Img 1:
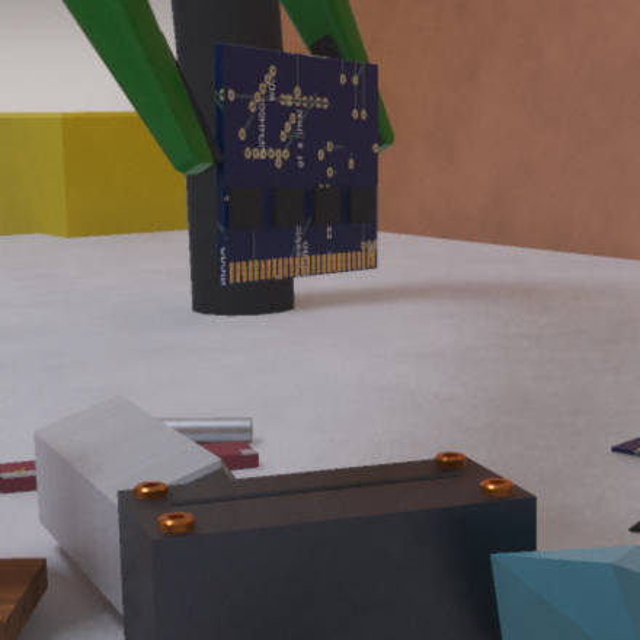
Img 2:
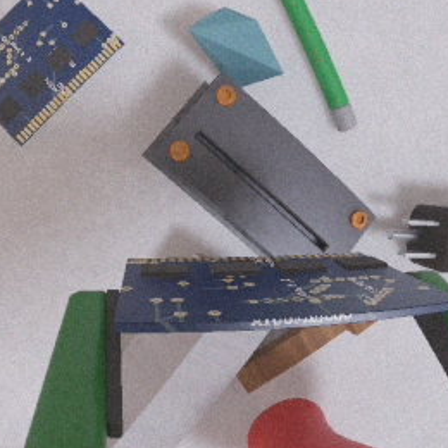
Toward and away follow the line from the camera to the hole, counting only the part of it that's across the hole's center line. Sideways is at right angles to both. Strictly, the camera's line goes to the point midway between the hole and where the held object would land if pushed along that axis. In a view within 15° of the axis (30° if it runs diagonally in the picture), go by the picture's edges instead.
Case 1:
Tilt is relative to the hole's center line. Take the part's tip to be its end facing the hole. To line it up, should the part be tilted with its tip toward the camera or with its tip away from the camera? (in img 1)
Tilt it 3° with its tip away from the camera.

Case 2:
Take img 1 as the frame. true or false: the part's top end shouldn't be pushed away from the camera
true

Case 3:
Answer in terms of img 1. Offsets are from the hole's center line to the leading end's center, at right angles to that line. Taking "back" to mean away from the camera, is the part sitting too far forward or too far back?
too far back

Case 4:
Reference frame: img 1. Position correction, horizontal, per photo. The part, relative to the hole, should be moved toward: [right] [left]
Right
